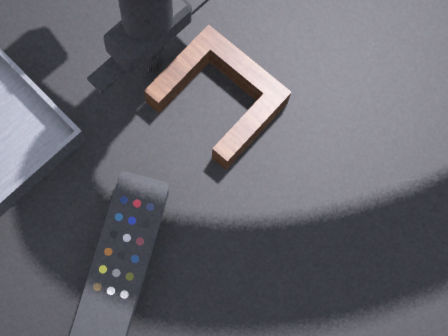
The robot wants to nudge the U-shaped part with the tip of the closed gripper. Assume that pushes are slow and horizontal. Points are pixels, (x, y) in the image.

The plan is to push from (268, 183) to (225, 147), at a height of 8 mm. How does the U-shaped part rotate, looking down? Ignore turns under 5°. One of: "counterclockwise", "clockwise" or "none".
clockwise
